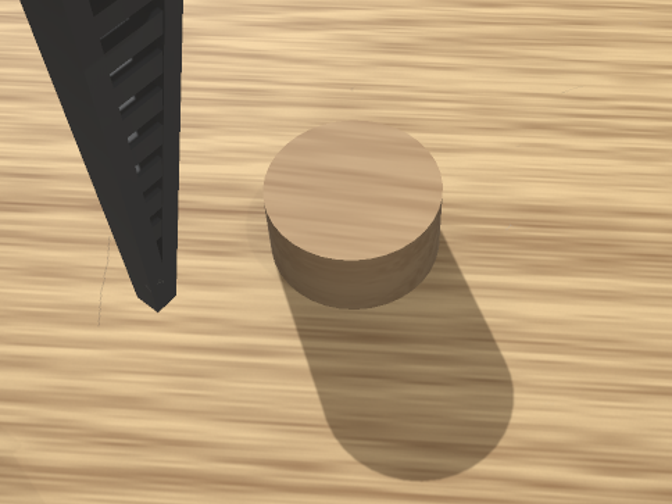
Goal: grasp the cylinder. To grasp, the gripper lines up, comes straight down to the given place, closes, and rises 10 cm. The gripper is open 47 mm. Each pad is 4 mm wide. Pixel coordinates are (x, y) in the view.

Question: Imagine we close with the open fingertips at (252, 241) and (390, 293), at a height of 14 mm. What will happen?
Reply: A finger catches its edge, and pushes it aside.
